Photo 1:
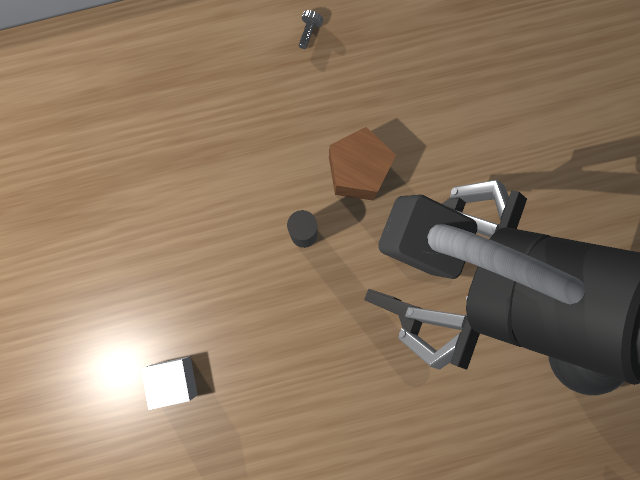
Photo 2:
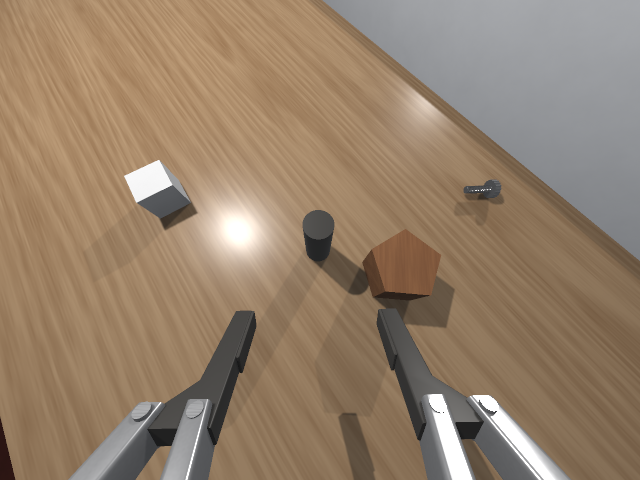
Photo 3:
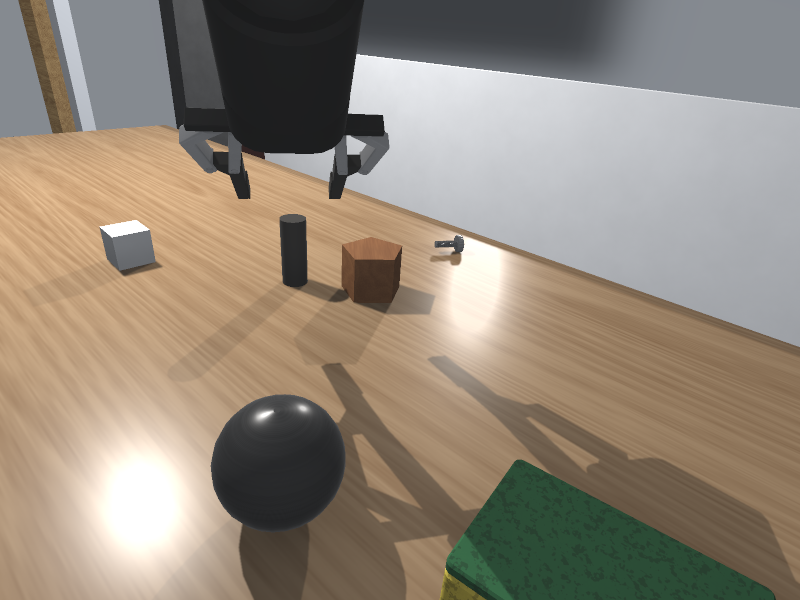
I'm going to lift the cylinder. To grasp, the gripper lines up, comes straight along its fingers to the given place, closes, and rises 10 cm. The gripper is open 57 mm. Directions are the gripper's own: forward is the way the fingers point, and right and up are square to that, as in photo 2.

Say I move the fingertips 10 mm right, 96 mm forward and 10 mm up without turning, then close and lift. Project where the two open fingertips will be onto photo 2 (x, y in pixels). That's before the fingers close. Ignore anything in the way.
(293, 223) and (362, 223)

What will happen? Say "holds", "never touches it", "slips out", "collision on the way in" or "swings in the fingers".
holds

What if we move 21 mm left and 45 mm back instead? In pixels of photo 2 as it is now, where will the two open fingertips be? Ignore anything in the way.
(147, 433) and (344, 429)

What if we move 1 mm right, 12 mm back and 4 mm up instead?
(250, 330) and (386, 328)
